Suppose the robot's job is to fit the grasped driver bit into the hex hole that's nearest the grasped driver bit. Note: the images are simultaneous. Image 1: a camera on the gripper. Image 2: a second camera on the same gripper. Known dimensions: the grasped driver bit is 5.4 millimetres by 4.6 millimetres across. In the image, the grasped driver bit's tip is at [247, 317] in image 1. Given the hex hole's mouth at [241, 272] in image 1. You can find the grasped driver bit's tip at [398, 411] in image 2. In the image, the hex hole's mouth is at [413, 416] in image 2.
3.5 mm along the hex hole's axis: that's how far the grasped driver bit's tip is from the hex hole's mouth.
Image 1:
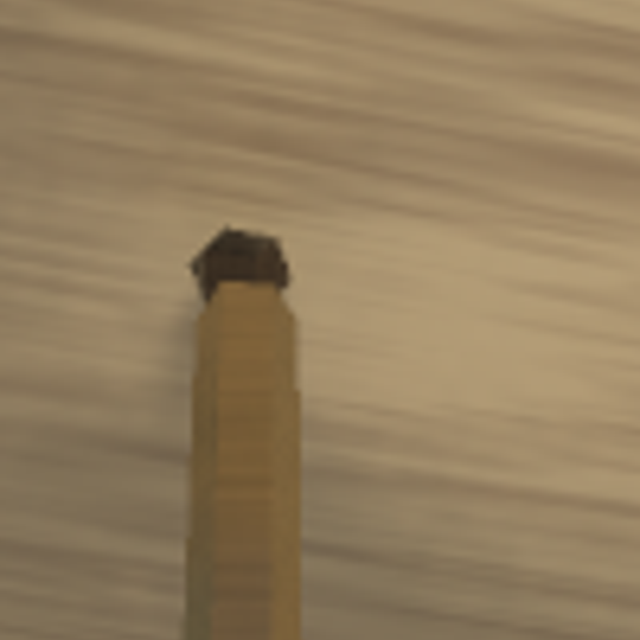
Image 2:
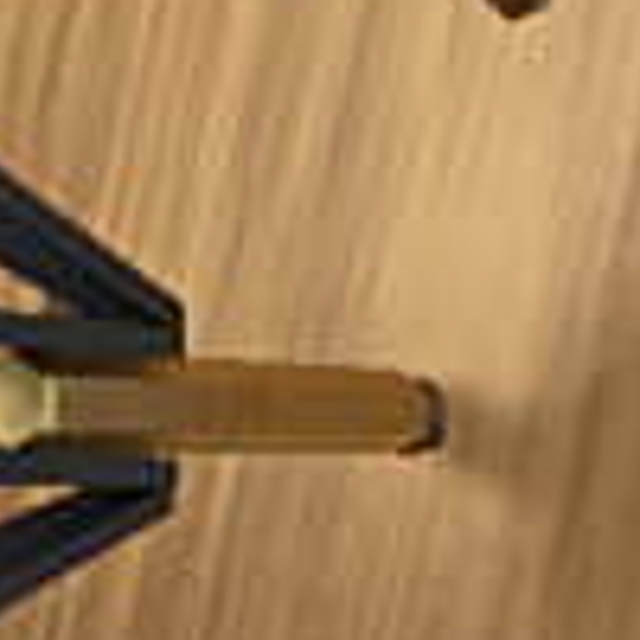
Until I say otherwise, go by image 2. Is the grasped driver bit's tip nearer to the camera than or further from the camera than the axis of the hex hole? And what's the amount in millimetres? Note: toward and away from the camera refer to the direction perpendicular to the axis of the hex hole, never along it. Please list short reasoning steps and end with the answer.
Image 2: tip at [398, 411], hex hole at [413, 416]
Image 1: tip at [247, 317], hex hole at [241, 272]
Let g be the gap along the axis, d the offset away from image 2's camera, and s the offset downward in image 2
s ≈ -0.3 mm
In image 2 it looks 1.0 mm out along the axis: 0.45 g + 0.89 d = 1.0
In image 1 it looks 2.3 mm out along the axis: 0.49 g - 0.87 d - 0.02 s = 2.3
Solving: g = 3.5 mm, d = -0.7 mm
So: 0.7 mm nearer
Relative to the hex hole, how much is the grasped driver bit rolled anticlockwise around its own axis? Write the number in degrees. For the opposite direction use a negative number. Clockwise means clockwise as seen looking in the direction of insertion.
12
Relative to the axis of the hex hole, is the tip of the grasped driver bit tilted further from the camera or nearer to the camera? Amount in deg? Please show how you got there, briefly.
If it were straight, the grasped driver bit would be seen about 27° from end-on
It's seen about 24° from end-on
Its back end leans 27 - 24 = 3° nearer to the camera, so its tip points further from the camera
So: 3 degrees further
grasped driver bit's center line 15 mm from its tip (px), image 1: [244, 488]
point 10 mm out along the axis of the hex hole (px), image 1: [242, 368]
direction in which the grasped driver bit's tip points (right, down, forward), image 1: [0.02, -0.48, 0.88]
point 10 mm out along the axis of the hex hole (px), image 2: [339, 411]
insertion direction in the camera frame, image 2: [0.60, 0.06, 0.80]
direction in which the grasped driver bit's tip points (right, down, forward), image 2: [0.55, 0.04, 0.83]
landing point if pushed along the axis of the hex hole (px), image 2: [423, 412]
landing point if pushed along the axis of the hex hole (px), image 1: [246, 284]
